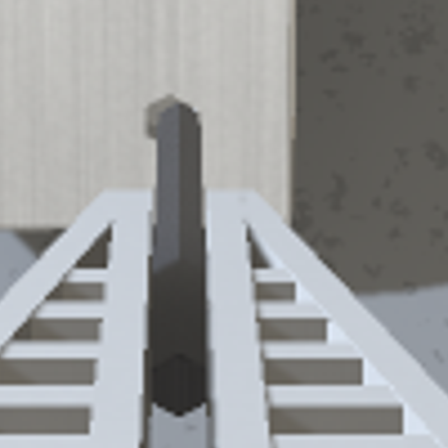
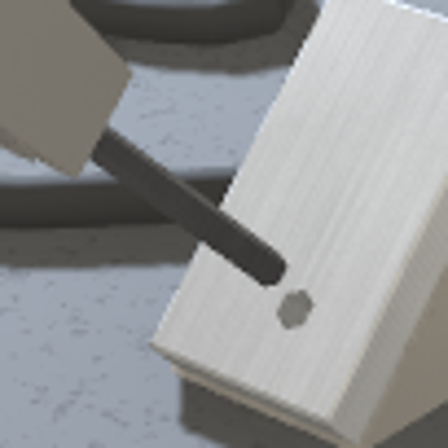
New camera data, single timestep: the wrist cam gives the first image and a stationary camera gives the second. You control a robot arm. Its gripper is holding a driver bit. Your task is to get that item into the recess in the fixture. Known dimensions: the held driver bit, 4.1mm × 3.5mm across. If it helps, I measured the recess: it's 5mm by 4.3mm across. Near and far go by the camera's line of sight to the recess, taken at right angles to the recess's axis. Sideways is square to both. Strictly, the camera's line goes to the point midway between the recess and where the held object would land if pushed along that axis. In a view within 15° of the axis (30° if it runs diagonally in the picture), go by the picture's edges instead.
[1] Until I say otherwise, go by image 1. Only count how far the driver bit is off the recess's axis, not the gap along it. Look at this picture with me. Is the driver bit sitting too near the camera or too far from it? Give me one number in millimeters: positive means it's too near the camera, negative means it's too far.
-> +2 mm
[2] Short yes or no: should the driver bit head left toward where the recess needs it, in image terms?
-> Yes
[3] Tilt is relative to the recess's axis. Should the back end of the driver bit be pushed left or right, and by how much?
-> Right, 2°
